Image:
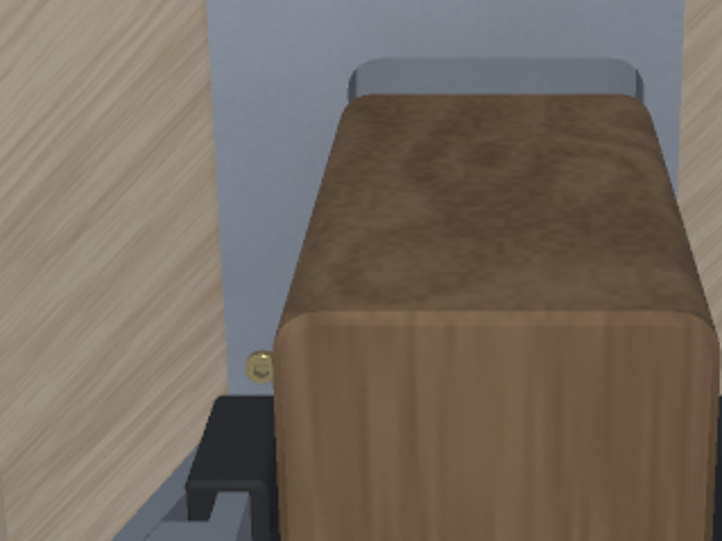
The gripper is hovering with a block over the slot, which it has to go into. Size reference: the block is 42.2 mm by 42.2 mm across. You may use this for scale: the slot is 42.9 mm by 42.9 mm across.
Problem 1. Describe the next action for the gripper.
It's lined up and straight, so slide it straight in.
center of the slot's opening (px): (496, 196)
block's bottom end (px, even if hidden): (496, 234)
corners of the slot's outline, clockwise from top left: (346, 58), (645, 58), (637, 326), (354, 326)
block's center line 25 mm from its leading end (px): (496, 328)
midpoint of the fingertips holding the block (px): (496, 444)
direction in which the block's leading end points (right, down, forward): [0.00, -0.25, 0.97]
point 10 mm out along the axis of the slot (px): (496, 226)
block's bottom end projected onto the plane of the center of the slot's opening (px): (496, 196)
